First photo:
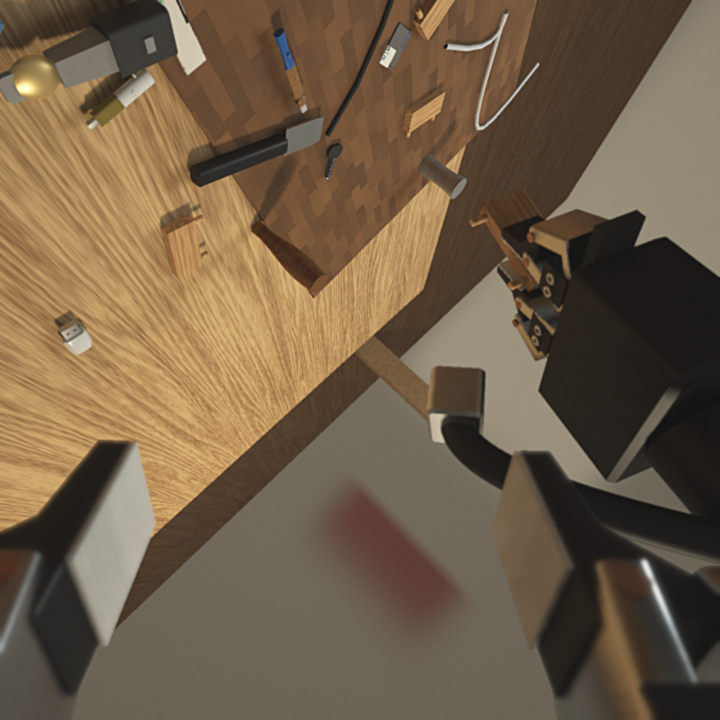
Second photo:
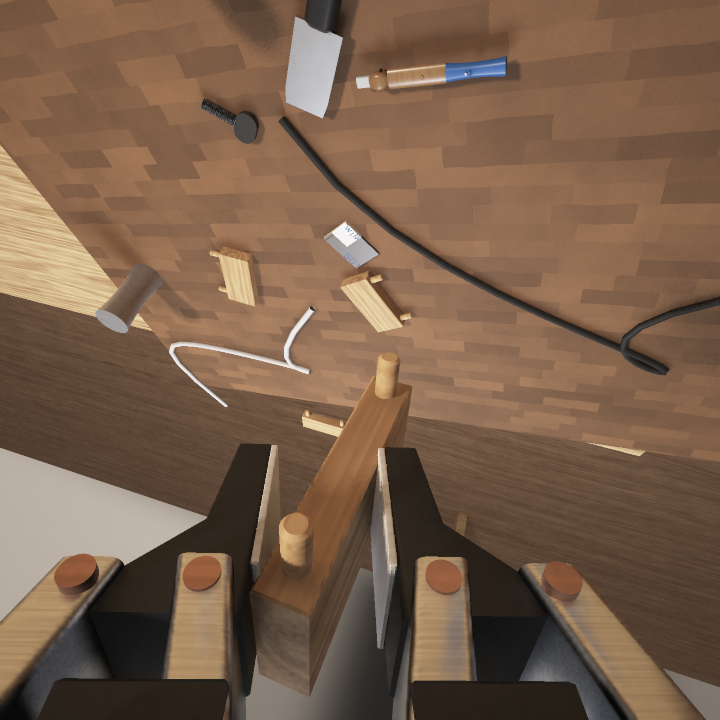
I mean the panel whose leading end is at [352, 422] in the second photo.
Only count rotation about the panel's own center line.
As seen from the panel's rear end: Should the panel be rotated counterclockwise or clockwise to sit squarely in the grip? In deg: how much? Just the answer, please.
21.5° clockwise

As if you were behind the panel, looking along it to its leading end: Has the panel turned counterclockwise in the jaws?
yes

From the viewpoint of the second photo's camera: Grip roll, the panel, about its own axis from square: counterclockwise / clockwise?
clockwise

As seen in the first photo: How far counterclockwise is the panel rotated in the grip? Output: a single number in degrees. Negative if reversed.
-21.5

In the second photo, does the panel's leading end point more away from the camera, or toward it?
toward
